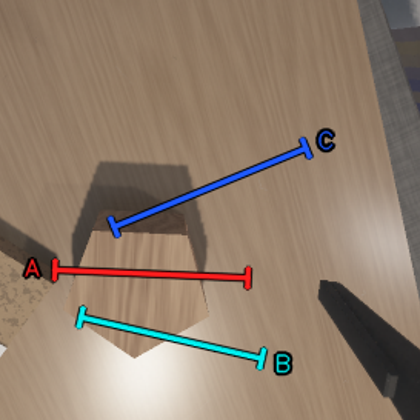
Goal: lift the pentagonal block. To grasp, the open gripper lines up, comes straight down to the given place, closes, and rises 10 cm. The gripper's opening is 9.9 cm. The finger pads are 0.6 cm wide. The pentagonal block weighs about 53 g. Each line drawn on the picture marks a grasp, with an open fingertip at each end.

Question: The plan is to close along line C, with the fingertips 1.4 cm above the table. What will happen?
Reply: A finger hits the pentagonal block on the way in.
